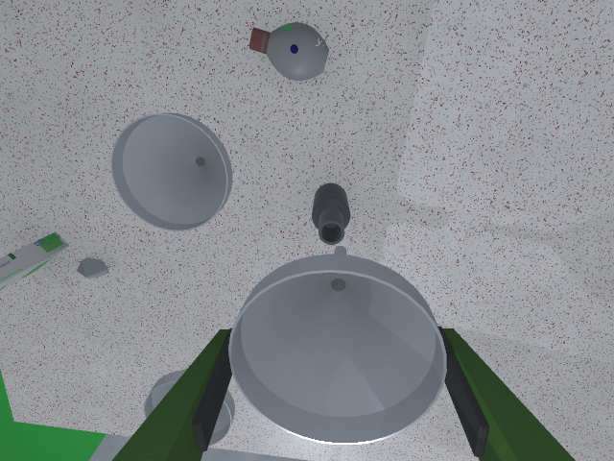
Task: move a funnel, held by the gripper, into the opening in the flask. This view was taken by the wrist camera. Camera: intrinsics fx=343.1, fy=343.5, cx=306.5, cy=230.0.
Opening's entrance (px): (331, 232)
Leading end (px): (340, 251)
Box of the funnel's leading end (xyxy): [334, 245, 346, 256]
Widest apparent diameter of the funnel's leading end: 12 px
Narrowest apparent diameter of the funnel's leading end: 11 px
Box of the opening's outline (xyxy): [321, 223, 341, 242]
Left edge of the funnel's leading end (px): (334, 251)
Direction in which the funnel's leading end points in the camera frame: [0.11, -0.35, 0.93]
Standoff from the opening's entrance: 24.2 mm
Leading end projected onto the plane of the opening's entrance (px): (339, 234)
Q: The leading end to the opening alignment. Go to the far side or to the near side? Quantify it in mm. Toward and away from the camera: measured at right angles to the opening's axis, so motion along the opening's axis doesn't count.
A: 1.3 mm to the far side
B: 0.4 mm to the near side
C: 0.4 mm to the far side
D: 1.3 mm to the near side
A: D
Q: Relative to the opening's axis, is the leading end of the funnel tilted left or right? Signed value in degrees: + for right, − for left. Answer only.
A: +3.4
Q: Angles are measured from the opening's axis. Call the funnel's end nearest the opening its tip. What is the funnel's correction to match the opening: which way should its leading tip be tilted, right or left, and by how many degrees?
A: Left, 3.4 degrees
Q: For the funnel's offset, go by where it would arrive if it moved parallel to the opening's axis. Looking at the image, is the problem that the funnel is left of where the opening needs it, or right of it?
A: It's right of it.
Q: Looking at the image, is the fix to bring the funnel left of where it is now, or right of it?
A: The fix is to bring it left.
